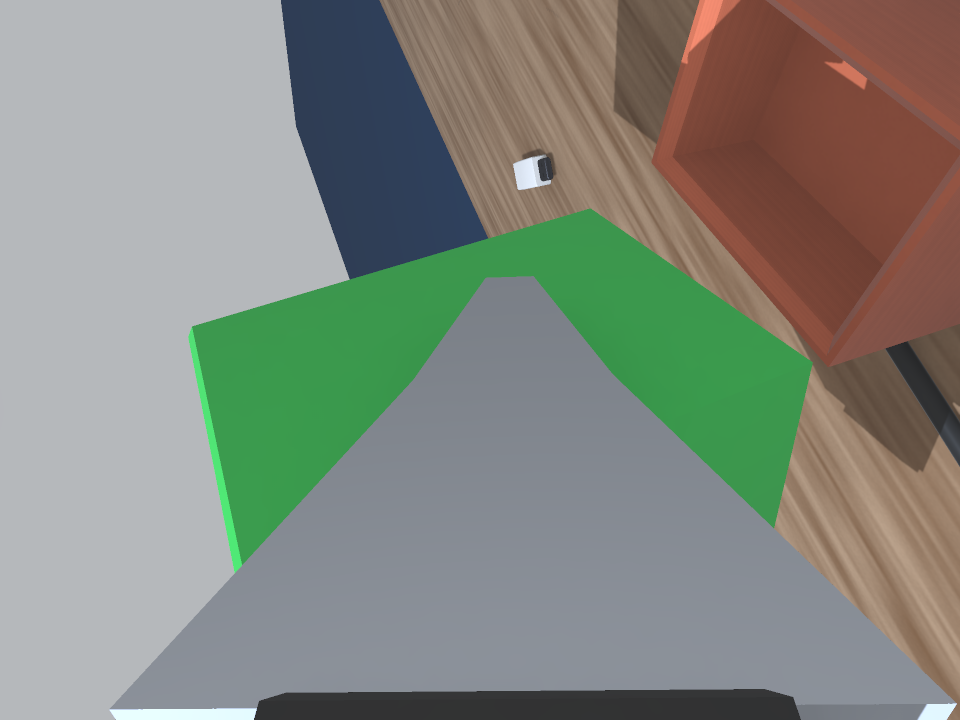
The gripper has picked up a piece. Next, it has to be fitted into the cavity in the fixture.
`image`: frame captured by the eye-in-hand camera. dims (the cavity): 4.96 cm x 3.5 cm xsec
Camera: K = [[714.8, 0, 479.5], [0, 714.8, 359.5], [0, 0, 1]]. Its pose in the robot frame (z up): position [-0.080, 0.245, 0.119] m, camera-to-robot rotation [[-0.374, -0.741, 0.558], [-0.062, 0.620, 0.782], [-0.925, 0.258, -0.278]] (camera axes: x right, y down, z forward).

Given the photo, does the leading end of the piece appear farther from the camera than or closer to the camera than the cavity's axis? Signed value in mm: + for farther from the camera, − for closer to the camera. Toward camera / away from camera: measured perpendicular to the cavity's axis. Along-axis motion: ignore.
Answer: 1.6
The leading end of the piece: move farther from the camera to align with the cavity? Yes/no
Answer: No
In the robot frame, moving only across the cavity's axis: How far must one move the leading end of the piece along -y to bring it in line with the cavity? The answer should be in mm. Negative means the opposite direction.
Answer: 18.6
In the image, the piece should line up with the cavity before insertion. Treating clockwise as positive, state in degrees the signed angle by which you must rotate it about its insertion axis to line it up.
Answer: +16.8°
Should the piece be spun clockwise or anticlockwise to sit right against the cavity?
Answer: clockwise
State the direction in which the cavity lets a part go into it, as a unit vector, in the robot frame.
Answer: [0.00, 0.00, -1.00]
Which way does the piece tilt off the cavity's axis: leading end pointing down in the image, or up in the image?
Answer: Up
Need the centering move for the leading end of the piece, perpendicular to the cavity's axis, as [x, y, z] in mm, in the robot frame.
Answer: [20.9, -18.6, 0.0]
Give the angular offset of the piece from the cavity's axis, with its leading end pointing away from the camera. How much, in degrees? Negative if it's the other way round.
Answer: -0.2
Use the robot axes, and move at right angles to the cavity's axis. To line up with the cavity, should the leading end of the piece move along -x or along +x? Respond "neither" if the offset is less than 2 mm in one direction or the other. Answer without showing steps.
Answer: +x
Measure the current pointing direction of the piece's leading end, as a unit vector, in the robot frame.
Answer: [0.04, -0.04, -1.00]
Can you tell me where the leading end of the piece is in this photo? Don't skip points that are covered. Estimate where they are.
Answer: (678, 365)
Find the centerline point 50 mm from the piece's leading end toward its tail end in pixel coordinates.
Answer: (371, 482)
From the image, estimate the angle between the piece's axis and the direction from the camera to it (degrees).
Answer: 59.8°
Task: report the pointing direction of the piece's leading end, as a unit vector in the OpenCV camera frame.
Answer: [0.91, -0.31, 0.27]
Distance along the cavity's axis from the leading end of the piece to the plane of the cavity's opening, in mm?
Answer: 24.8 mm
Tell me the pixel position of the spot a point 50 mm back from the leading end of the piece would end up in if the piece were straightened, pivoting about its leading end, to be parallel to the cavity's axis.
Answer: (364, 461)
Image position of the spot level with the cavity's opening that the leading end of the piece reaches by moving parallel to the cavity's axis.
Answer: (805, 326)
